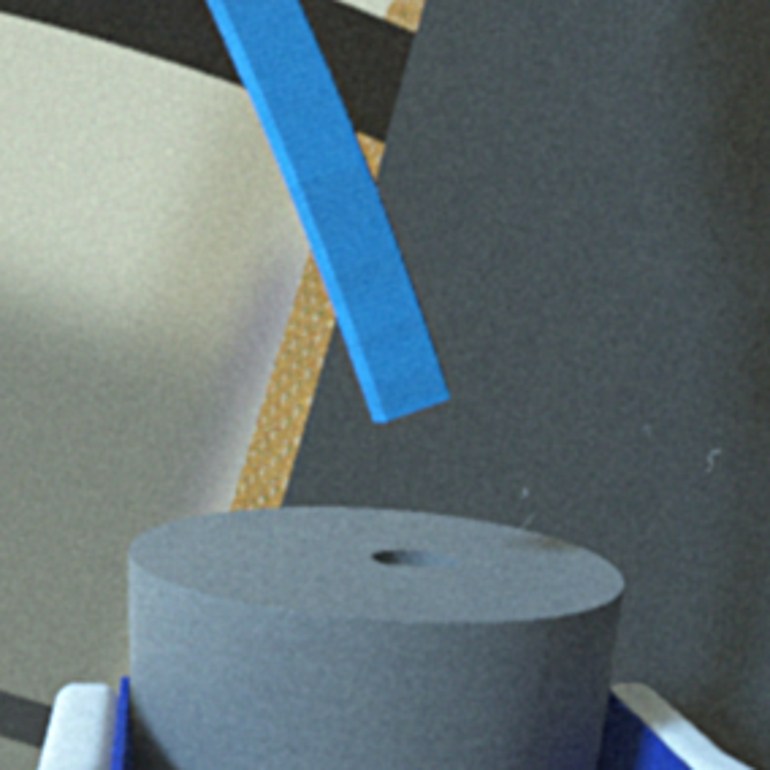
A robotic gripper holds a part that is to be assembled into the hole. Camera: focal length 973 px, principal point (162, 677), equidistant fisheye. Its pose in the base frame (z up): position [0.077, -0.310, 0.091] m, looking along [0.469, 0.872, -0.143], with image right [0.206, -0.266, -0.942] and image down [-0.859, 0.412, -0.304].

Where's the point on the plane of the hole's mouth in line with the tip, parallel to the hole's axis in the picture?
(403, 560)
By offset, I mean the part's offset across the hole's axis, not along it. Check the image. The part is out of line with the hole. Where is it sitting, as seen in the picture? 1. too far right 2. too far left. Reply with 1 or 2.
2
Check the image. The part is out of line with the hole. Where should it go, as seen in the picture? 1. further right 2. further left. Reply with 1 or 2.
1
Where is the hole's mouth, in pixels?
(415, 559)
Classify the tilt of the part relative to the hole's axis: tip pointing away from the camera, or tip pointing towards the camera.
away
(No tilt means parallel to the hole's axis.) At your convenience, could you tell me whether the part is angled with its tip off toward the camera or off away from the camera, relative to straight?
Away
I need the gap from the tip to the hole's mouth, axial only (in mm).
14.0 mm
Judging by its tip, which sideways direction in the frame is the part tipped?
Right
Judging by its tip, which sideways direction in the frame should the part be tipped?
Left
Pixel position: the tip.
(412, 407)
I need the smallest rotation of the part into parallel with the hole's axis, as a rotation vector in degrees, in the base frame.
[16, 15, 0]
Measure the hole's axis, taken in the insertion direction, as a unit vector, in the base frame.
[-0.65, 0.69, -0.33]
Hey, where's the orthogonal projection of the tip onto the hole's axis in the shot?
(424, 407)
